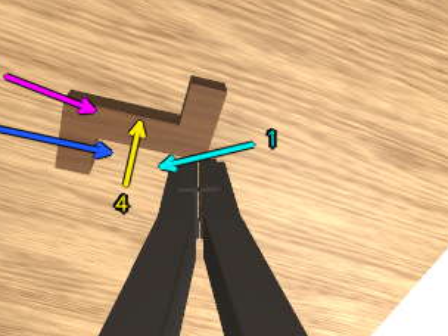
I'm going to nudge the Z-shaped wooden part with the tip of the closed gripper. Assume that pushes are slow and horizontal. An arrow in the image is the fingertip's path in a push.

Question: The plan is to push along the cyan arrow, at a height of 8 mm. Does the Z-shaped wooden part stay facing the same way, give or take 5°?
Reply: No
